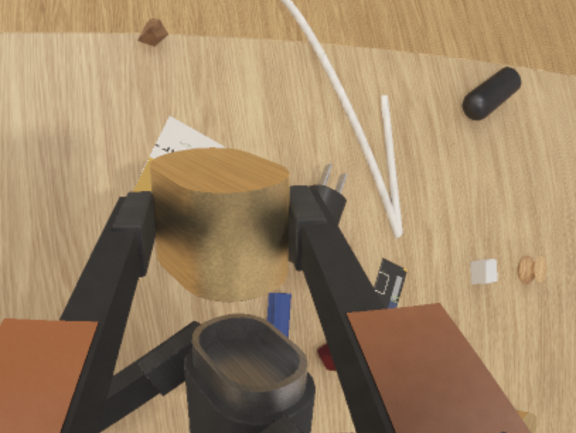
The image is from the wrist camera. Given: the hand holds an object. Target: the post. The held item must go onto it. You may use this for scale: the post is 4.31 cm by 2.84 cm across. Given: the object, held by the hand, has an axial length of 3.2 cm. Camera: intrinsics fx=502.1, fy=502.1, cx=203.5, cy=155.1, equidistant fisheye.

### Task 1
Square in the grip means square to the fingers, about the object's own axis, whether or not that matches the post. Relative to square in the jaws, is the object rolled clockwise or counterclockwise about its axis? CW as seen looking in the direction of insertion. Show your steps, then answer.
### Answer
Across its leading end, its midline runs from (172, 277) to (262, 251)
Square in the fingers, that would run from (168, 265) to (271, 261)
So it's rolled about 29° counterclockwise
Final answer: Counterclockwise
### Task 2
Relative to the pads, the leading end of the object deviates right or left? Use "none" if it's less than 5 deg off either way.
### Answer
none
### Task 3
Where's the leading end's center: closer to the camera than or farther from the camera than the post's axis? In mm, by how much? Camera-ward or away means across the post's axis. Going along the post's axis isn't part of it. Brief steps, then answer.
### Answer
Leading end at (219, 264), post at (247, 348)
Gap along the axis ≈ 25.1 mm
Pushed straight on, it lands at (222, 328)
Its miss has a component of 20.9 px farther from the camera
Scale that way ≈ 1.76 px/mm
Offset = 20.9 / 1.76 = 11.9 mm
Final answer: 11.9 mm farther
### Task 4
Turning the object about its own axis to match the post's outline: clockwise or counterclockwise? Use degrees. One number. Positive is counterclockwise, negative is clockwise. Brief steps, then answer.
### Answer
Across its leading end, its midline runs from (172, 277) to (262, 251)
Matched to the post, that would run from (172, 276) to (263, 251)
So it's rolled about 2° counterclockwise
Final answer: -2
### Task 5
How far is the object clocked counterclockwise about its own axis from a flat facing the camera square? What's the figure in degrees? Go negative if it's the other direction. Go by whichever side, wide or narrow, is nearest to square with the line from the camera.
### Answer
29
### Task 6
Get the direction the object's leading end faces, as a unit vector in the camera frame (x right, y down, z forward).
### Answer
[0.04, 0.96, 0.26]
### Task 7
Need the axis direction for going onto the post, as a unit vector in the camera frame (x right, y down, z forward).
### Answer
[0.04, 0.96, 0.26]
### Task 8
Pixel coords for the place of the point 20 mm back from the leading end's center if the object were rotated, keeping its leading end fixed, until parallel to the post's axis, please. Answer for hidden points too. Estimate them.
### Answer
(217, 205)
